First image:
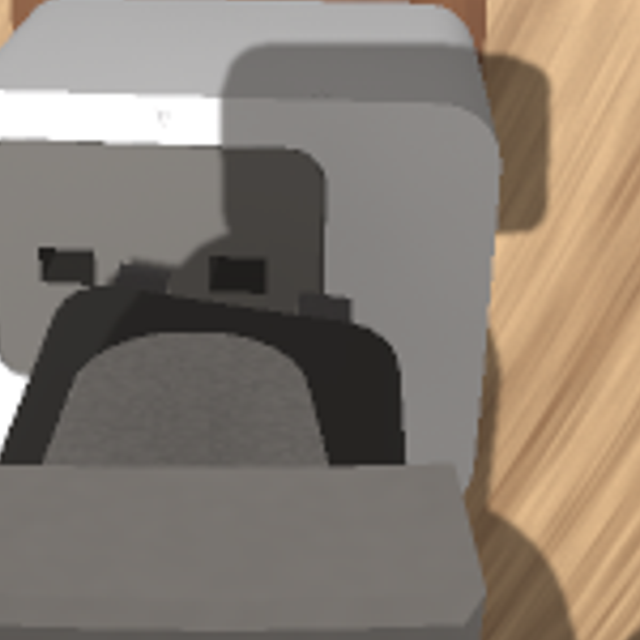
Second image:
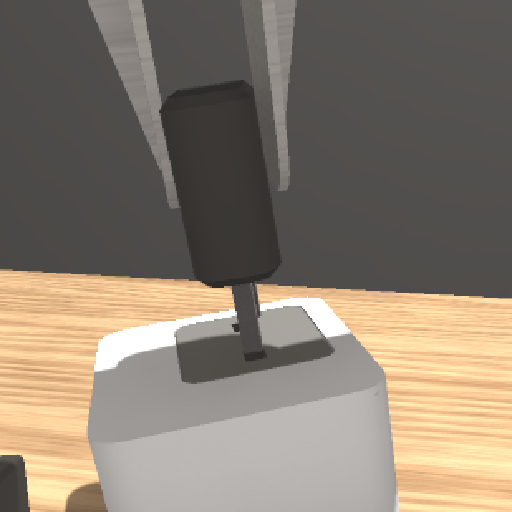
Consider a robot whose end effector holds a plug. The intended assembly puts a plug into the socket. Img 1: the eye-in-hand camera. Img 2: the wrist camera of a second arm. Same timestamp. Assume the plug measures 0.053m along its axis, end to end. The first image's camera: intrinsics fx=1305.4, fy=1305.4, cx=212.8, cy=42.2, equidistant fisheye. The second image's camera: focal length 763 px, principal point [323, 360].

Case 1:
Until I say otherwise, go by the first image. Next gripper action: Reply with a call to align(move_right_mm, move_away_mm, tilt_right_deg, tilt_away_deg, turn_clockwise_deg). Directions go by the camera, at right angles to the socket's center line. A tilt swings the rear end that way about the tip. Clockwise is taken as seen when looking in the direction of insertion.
align(-10.6, 3.3, -2, -1, -8)
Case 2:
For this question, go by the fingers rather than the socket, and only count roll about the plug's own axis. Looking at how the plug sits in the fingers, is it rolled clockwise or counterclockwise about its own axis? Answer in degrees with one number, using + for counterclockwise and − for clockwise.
-8
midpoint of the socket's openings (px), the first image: [151, 271]
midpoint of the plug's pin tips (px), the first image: [233, 293]
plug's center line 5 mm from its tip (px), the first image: [230, 313]
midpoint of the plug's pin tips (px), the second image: [253, 330]
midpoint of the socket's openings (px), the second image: [248, 339]
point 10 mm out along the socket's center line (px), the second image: [241, 300]
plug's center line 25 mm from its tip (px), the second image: [233, 223]
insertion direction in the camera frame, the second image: [0.12, 0.92, 0.37]
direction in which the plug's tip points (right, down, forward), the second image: [0.14, 0.91, 0.40]
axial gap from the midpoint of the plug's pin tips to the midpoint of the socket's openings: 5.8 mm
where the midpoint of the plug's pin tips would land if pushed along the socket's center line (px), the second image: [257, 354]
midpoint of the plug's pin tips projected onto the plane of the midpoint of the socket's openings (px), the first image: [238, 271]
